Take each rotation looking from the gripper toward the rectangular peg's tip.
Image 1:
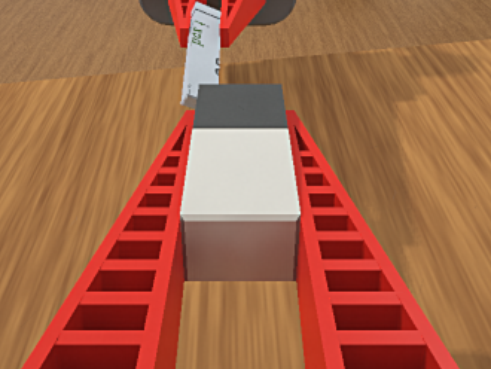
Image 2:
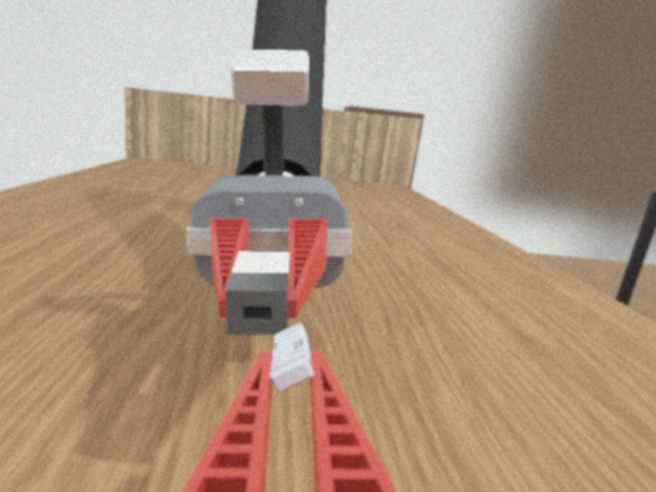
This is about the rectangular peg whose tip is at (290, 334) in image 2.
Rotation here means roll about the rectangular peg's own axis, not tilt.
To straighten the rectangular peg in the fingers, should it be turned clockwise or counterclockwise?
clockwise
